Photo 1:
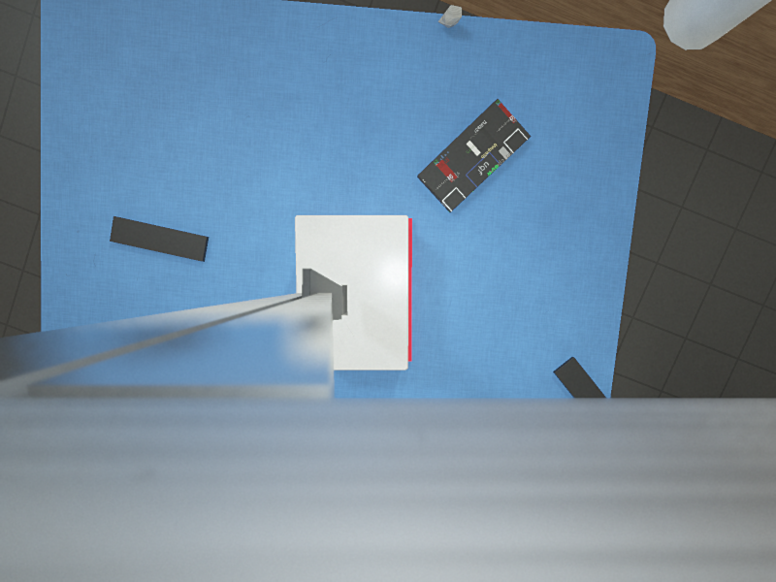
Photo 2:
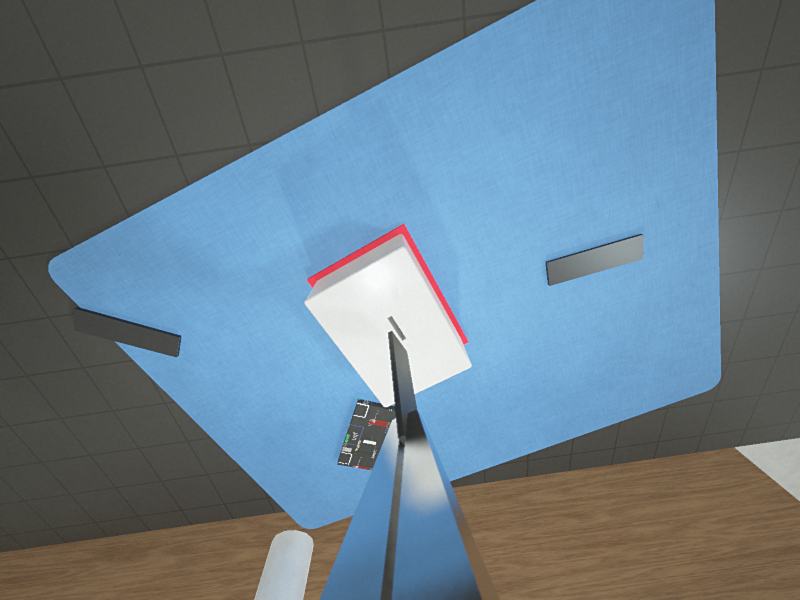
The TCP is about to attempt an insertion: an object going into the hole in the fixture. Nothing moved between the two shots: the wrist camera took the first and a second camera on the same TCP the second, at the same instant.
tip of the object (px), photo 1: [339, 303]
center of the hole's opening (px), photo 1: [344, 300]
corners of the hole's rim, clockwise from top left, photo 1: [341, 285], [347, 285], [347, 315], [342, 315]
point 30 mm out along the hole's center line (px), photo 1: [337, 304]
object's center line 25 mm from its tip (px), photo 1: [333, 301]
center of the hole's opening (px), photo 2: [396, 328]
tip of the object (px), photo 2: [397, 342]
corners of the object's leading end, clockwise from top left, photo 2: [387, 332], [392, 330], [407, 351], [403, 353]
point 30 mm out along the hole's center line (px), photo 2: [398, 349]
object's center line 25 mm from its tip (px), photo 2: [400, 365]
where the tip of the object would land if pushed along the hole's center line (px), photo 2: [397, 328]
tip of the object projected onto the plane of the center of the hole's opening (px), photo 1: [344, 300]
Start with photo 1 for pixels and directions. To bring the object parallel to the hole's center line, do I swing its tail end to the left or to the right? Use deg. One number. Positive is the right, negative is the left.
-1
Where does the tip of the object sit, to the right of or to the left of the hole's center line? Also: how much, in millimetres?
0 mm
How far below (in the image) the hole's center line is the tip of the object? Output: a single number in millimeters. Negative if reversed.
0
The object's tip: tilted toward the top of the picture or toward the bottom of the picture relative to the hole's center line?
down
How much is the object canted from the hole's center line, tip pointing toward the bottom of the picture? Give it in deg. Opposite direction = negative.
8
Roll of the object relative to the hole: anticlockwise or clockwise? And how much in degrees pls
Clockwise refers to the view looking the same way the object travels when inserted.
0°
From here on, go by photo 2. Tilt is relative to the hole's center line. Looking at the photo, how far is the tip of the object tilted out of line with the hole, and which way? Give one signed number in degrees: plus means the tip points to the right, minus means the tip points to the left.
-3°
